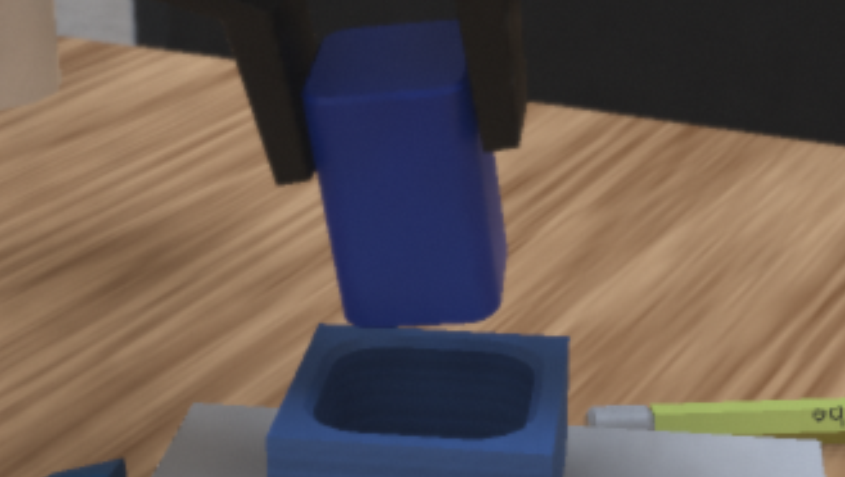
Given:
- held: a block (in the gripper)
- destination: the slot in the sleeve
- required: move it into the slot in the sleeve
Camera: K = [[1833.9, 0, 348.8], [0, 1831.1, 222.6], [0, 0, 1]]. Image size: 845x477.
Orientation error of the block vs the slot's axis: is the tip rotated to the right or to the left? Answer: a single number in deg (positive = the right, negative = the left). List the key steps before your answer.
Tip at [427, 285]
30 mm back along its center line: [395, 84]
If it were straight, that would be at [427, 67]
The difference has a component of 31.7 px to the left
At about 7.94 px/mm, that's 31.7 / 7.94 = 4.0 mm
Its rear end leans asin(4.0 / 30) = 8° that way, so its tip points to the right
Final answer: 8
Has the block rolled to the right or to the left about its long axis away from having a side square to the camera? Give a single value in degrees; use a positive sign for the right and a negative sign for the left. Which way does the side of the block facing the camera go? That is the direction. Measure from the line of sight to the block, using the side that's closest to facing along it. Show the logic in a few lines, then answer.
Across its tip, its midline runs from [356, 289] to [500, 280]
Square to the camera, that would run from [356, 296] to [499, 273]
So it's rolled about 11° to the left
Final answer: -11
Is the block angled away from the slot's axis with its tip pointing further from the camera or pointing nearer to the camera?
Further
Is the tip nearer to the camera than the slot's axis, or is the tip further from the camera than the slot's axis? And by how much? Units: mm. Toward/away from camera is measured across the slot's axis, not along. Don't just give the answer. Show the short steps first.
Tip at [427, 285], slot at [426, 384]
Gap along the axis ≈ 12.6 mm
Pushed straight in, it lands at [428, 371]
Its miss has a component of 12.6 px further from the camera
Scale that way ≈ 3.19 px/mm
Offset = 12.6 / 3.19 = 3.9 mm
Final answer: Further, 3.9 mm
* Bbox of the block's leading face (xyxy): [346, 242, 504, 330]
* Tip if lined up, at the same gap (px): [425, 296]
